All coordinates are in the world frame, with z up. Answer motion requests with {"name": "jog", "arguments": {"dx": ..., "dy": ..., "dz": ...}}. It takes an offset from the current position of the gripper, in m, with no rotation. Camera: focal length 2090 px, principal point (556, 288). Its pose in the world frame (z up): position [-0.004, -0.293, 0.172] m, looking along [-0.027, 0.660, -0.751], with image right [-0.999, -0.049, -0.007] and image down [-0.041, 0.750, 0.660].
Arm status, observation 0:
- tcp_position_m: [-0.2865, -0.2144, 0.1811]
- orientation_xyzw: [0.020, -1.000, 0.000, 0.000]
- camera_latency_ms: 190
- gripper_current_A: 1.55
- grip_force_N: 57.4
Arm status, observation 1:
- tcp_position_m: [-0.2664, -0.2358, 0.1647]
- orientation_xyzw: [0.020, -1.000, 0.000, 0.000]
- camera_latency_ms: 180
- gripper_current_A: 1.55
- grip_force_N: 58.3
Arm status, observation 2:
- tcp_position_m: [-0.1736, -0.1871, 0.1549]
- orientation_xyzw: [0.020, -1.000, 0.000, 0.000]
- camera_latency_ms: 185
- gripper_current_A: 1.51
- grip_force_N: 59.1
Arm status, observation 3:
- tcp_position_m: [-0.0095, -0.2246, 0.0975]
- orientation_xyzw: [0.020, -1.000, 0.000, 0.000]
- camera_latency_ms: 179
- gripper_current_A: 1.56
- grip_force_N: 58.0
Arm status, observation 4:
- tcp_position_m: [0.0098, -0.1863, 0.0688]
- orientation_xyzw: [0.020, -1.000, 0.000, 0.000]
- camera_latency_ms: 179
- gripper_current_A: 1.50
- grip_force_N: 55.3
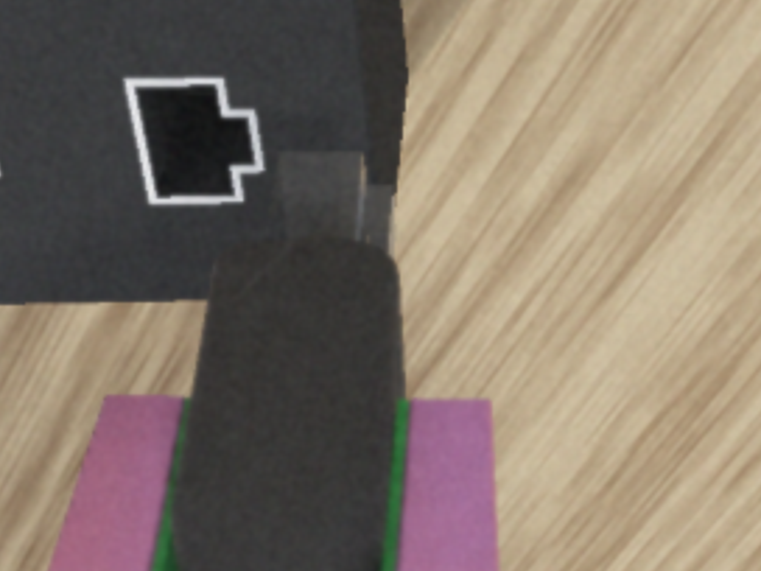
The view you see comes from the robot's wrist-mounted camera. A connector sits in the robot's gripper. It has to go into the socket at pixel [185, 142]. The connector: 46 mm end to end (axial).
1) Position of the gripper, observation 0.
[-0.2865, -0.2144, 0.1811]

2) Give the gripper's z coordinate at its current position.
0.0688

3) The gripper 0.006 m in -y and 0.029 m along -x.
{"name": "jog", "arguments": {"dx": -0.0290, "dy": -0.0060, "dz": 0.0000}}

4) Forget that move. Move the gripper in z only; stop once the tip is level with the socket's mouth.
{"name": "jog", "arguments": {"dx": 0.0000, "dy": 0.0000, "dz": -0.0110}}
